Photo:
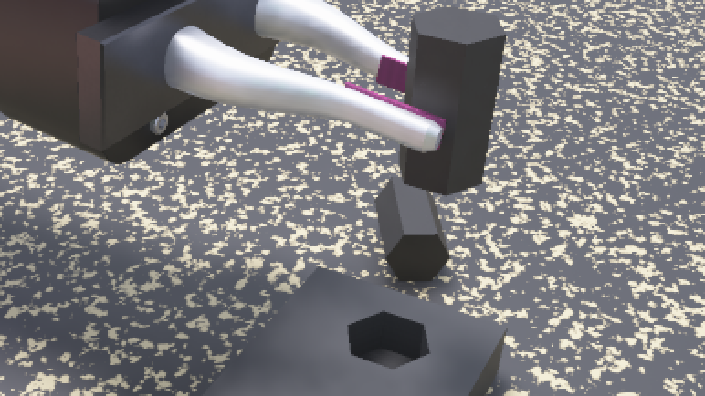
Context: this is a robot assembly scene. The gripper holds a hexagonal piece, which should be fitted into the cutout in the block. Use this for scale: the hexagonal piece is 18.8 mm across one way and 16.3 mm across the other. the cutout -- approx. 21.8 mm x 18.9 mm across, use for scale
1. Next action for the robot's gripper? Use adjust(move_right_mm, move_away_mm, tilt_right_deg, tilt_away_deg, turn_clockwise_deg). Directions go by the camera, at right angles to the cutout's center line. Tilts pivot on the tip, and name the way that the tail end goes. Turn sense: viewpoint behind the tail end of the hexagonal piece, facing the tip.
adjust(-7.4, -3.3, 0, 0, 0)
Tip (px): (439,172)
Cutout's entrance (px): (388,339)
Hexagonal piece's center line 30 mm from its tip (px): (457,30)
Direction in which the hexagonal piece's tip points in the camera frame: [-0.03, 0.75, 0.66]
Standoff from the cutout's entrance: 44.2 mm
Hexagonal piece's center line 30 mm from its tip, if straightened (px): (457,30)
